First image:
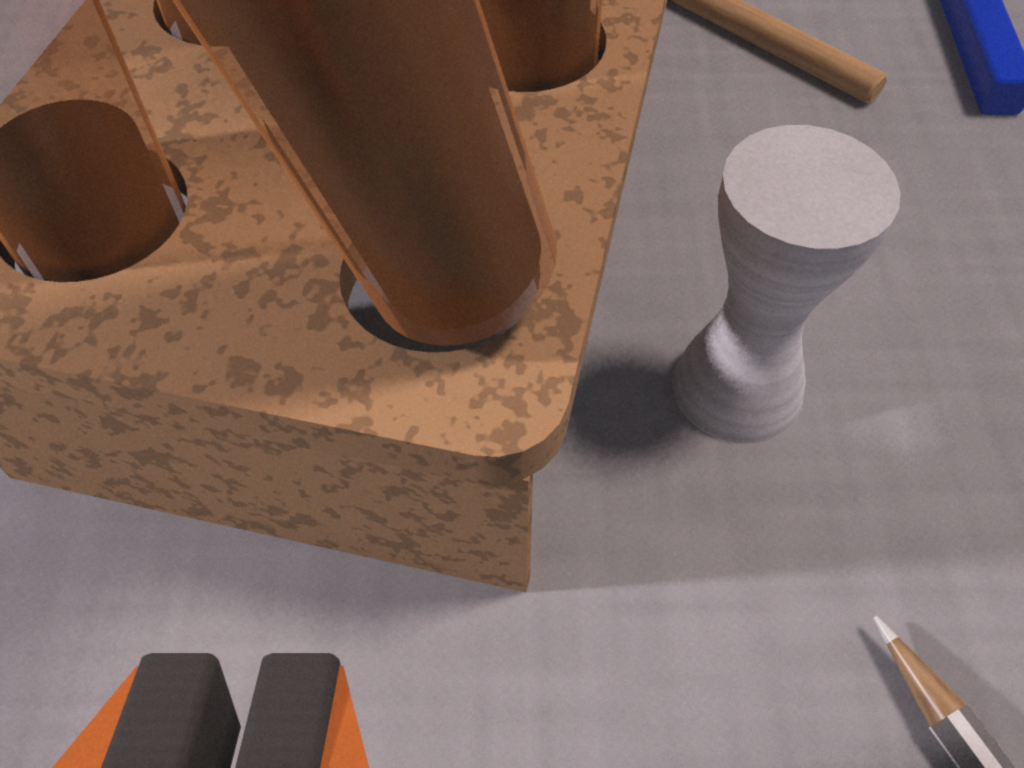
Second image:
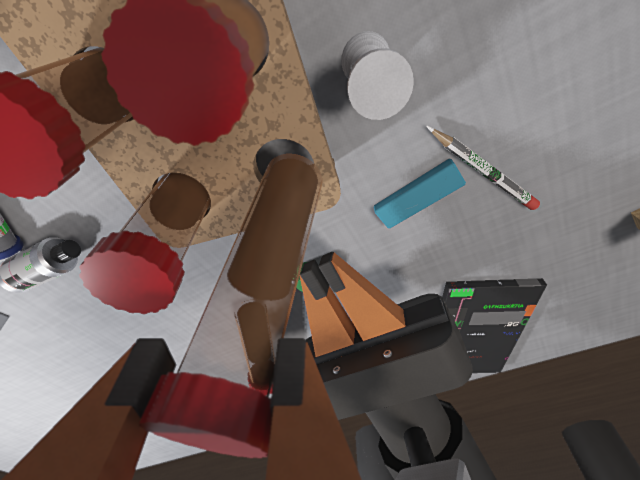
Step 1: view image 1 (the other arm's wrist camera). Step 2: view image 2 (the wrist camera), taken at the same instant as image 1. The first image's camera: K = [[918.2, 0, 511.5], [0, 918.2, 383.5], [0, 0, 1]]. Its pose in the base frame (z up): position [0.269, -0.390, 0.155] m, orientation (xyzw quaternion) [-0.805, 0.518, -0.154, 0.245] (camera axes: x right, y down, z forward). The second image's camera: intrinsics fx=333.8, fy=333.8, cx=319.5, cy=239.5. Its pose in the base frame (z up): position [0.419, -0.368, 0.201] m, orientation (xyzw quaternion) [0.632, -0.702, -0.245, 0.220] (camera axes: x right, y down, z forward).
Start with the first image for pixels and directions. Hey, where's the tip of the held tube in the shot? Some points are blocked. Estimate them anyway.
[464, 266]
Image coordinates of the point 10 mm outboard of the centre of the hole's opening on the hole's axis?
[435, 224]
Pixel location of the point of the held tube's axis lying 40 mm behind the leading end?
[357, 45]
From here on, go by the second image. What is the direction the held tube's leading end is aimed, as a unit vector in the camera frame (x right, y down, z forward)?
[0.16, -0.74, 0.65]
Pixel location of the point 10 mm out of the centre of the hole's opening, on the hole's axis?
[282, 178]
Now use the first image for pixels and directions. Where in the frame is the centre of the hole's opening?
[440, 271]
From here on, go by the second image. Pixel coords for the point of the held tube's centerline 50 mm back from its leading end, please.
[267, 257]
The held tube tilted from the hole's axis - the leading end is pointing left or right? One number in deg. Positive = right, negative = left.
7
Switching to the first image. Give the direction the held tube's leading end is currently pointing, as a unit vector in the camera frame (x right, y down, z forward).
[0.24, 0.48, 0.85]
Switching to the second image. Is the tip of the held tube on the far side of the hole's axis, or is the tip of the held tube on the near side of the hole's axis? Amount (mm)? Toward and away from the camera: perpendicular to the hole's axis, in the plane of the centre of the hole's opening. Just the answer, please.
far side, 0.4 mm
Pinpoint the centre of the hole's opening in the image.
[284, 168]
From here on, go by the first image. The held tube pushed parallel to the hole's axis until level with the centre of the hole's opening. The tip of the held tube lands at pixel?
[466, 292]
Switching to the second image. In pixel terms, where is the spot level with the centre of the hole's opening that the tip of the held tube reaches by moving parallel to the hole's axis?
[295, 171]
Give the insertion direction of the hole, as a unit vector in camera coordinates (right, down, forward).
[0.00, -0.62, 0.78]
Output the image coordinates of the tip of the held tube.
[294, 176]
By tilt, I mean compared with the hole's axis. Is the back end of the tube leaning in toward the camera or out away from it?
away
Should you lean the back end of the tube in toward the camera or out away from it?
toward
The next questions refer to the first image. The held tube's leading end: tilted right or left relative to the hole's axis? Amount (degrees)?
right, 14 degrees
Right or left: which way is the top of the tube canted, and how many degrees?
Left, 14 degrees
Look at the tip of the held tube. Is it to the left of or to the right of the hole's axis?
right
